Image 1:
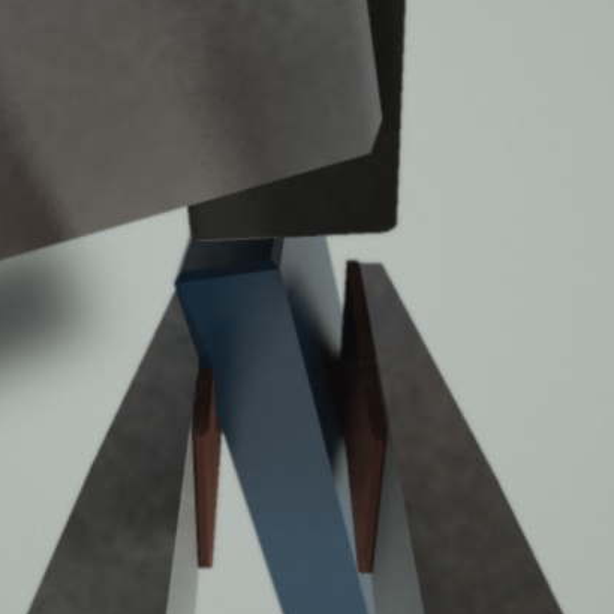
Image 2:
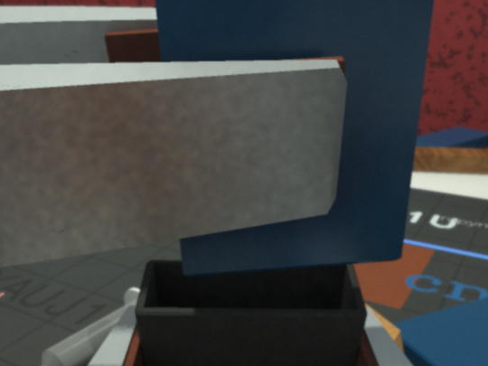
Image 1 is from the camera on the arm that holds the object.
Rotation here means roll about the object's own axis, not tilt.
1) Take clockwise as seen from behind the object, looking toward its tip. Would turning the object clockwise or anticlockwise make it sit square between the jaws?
Clockwise
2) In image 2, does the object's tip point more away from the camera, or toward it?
Away
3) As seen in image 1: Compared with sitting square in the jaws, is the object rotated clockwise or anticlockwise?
Clockwise
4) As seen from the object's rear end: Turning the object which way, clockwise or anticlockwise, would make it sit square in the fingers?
Clockwise
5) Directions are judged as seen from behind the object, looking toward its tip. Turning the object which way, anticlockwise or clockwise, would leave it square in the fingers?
Clockwise
